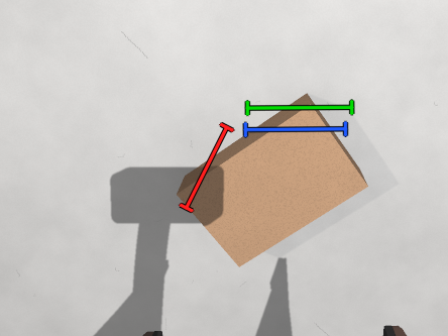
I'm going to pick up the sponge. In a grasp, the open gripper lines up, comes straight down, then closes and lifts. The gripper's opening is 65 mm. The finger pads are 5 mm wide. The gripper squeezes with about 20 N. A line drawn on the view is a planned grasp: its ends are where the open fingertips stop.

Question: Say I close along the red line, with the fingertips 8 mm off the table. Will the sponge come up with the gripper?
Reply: No
